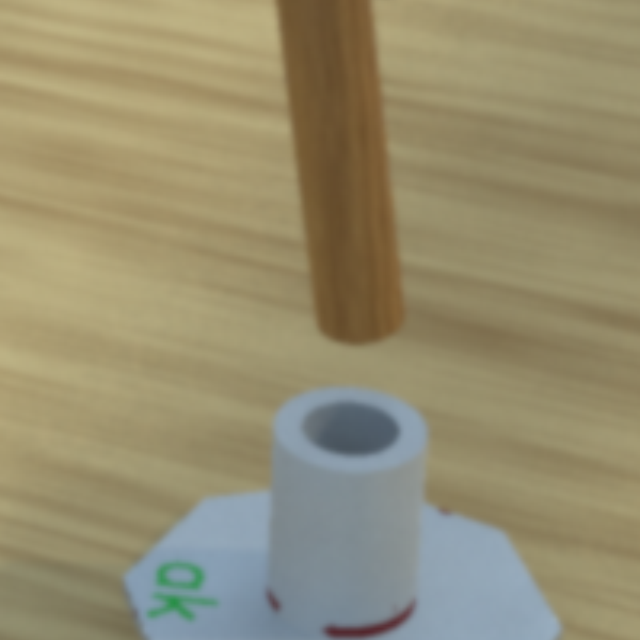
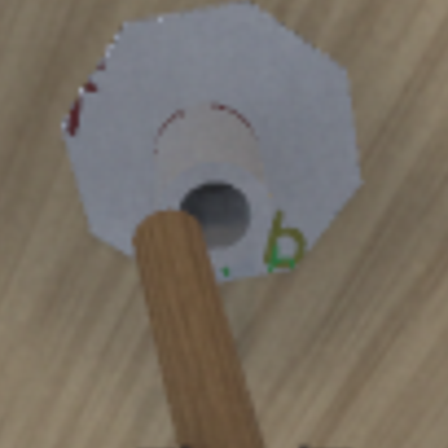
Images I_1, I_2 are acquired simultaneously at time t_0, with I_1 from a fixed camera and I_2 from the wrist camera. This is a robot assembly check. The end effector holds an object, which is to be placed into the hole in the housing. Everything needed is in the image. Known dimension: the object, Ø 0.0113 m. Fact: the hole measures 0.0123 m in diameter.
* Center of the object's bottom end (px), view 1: (360, 316)
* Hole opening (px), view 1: (350, 428)
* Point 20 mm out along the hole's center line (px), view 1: (358, 292)
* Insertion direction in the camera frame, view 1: [0.02, 0.89, 0.45]
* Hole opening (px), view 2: (215, 216)
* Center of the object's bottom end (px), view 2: (167, 239)
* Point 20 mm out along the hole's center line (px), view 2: (222, 273)
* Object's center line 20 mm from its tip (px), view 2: (188, 319)
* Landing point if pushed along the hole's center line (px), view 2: (166, 207)
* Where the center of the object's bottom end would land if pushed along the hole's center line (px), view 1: (355, 393)

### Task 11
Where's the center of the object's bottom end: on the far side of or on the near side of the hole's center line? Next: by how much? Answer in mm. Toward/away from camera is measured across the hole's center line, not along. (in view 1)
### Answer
8 mm to the far side

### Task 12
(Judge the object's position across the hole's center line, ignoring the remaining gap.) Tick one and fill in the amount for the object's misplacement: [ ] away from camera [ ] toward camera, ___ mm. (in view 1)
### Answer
Away from camera, 8 mm

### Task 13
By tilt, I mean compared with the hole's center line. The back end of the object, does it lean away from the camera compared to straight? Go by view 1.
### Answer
No

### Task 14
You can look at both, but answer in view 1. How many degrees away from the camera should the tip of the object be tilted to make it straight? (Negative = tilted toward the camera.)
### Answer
-8.2°
